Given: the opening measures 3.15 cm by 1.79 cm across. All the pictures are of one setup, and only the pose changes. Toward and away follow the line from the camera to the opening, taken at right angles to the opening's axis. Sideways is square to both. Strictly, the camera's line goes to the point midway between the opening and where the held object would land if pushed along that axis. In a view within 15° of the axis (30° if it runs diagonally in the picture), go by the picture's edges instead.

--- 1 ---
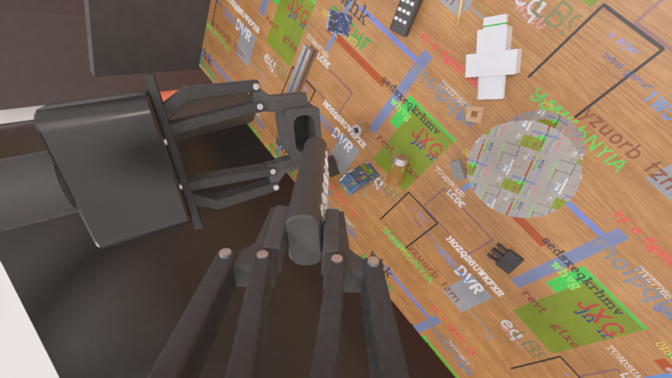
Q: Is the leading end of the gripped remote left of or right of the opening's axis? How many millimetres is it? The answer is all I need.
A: 1.1 mm right

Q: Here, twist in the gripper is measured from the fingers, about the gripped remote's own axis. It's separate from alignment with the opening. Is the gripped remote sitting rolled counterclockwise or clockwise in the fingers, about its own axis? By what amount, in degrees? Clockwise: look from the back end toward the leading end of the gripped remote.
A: 7° counterclockwise

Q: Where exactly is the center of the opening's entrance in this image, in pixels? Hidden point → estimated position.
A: (305, 134)

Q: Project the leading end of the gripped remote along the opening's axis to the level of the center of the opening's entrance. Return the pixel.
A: (306, 146)

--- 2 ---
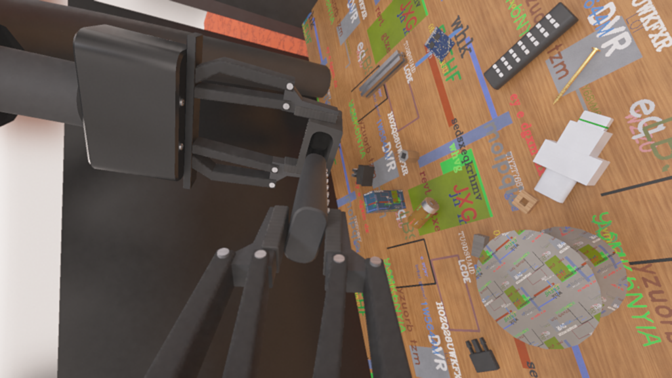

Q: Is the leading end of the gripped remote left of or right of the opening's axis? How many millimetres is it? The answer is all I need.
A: 2.6 mm left

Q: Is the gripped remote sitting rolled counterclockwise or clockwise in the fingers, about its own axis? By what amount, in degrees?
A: 14° clockwise

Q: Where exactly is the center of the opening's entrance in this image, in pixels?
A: (318, 150)

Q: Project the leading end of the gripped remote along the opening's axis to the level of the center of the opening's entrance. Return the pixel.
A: (313, 165)

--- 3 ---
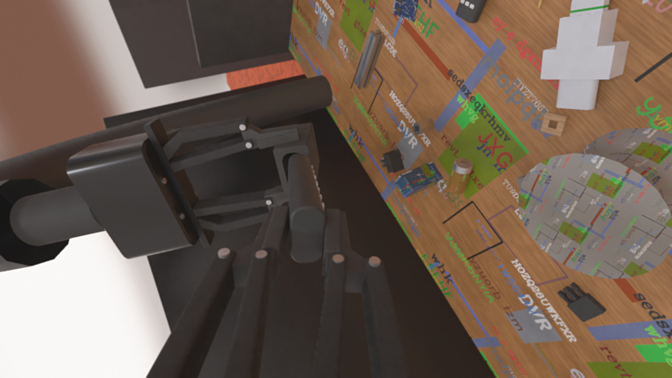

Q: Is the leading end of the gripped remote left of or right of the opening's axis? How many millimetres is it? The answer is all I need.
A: 3.3 mm right

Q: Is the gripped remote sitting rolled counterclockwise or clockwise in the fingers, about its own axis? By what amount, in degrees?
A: 1° counterclockwise

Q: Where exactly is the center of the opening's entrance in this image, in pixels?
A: (295, 170)

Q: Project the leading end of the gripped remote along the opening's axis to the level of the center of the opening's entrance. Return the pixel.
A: (300, 165)

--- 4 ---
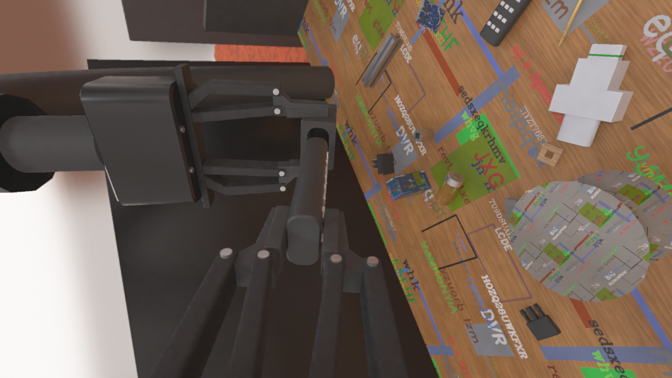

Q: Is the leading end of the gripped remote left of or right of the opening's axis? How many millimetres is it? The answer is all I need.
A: 0.0 mm

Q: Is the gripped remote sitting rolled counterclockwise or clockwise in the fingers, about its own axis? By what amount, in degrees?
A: 0°

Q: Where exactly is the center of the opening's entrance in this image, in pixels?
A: (317, 146)

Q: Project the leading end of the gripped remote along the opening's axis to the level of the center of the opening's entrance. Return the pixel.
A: (317, 146)

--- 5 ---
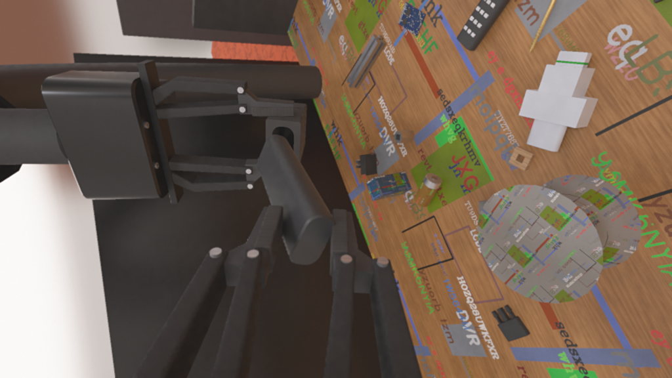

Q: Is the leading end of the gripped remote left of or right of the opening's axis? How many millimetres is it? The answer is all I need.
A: 4.9 mm left

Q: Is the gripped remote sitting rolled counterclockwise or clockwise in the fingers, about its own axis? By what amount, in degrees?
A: 24° clockwise

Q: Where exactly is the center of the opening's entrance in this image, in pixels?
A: (282, 145)

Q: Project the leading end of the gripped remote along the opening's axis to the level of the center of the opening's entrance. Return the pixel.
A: (278, 139)

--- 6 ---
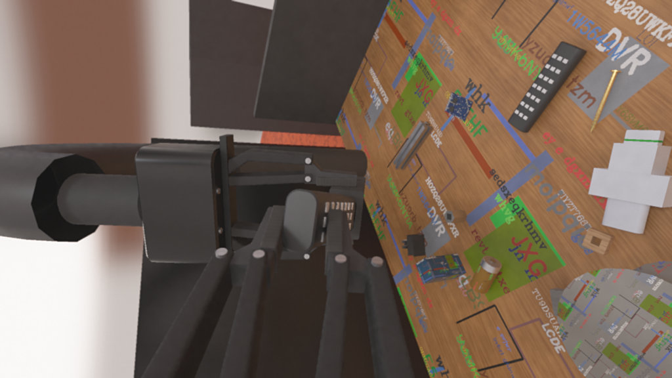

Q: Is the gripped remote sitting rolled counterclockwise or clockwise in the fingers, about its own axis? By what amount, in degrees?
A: 4° clockwise

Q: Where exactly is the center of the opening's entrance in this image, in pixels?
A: (344, 214)

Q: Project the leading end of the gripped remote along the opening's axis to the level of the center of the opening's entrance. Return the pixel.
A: (345, 210)

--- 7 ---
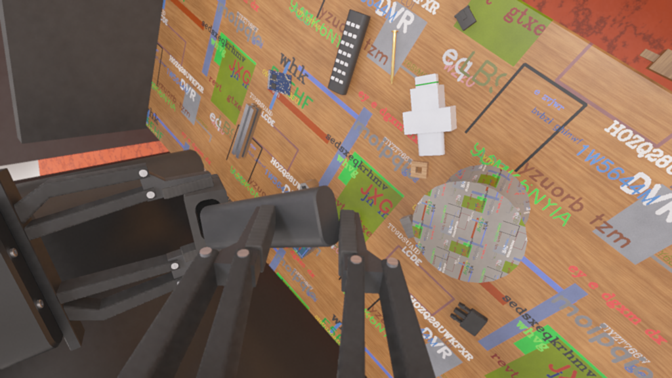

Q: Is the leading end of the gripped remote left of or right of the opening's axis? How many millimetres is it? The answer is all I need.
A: 0.1 mm right

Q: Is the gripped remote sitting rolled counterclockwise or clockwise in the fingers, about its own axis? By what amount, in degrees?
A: 21° counterclockwise

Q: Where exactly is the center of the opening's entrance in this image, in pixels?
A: (211, 220)

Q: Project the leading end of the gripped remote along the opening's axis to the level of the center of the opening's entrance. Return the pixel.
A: (212, 222)

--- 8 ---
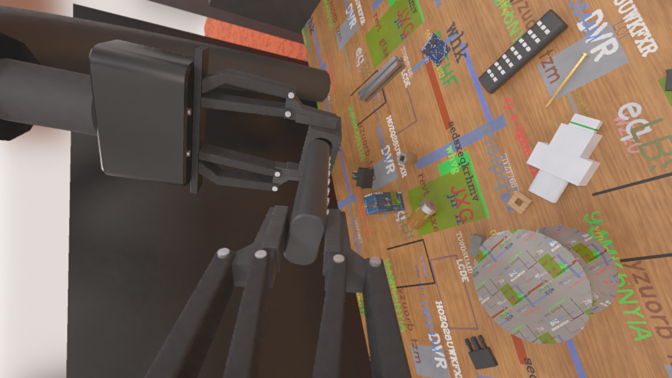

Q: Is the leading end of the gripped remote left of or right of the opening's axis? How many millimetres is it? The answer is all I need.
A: 2.4 mm left

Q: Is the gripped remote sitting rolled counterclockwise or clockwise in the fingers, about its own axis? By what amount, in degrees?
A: 12° clockwise

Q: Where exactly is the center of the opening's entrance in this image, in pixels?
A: (319, 155)

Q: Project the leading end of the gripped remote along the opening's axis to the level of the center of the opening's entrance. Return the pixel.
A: (317, 147)
